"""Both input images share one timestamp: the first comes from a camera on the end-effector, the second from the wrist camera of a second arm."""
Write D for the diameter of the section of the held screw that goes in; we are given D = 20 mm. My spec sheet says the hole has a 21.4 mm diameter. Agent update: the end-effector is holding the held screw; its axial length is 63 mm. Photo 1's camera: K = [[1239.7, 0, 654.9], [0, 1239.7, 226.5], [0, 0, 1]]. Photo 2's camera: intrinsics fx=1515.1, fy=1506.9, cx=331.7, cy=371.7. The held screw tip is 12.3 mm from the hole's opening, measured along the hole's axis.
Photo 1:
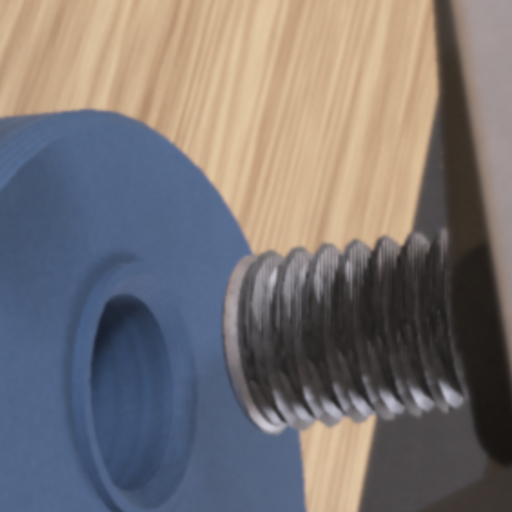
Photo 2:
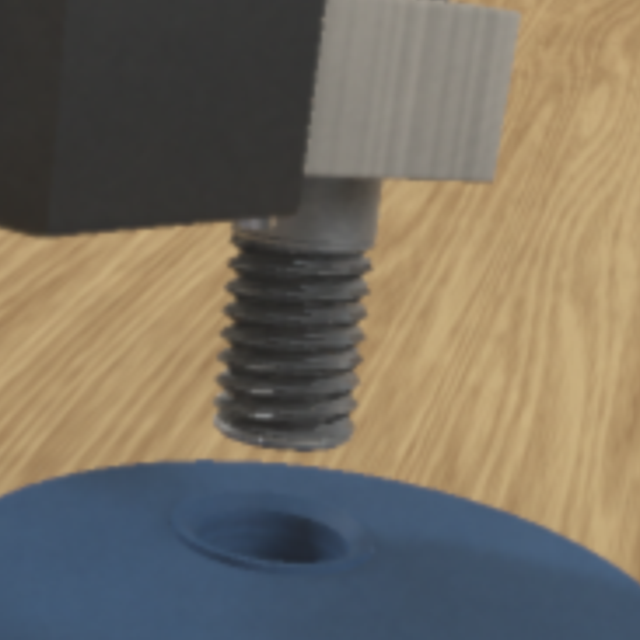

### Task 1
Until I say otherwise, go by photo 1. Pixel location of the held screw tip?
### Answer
(257, 343)
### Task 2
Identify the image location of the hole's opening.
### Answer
(148, 389)
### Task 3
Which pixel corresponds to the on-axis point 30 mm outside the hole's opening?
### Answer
(422, 365)
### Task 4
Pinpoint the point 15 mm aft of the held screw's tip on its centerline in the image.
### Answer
(392, 326)
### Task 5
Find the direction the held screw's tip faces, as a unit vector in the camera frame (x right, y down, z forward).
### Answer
[-0.99, 0.13, 0.06]
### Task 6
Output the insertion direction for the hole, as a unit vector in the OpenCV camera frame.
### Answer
[-1.00, 0.09, 0.04]
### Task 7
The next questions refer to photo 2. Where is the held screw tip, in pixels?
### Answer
(282, 431)
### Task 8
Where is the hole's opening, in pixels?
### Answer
(274, 525)
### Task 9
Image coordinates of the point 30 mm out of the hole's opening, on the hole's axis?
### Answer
(302, 314)
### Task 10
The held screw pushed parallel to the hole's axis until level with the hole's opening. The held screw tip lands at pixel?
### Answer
(271, 514)
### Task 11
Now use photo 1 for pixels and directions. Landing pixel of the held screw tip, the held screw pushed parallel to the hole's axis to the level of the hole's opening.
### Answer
(145, 353)
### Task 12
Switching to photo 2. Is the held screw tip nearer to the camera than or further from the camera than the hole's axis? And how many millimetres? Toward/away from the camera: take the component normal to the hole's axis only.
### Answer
3.9 mm further
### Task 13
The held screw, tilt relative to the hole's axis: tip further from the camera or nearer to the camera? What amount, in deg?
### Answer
2.1° nearer
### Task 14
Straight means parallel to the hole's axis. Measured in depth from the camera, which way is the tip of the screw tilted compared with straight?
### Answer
Toward the camera
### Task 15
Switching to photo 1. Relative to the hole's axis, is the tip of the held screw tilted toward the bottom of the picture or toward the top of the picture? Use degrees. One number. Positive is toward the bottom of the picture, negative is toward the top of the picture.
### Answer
2.2
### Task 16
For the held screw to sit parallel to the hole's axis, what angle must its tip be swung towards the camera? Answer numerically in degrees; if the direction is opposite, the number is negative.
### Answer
1.3
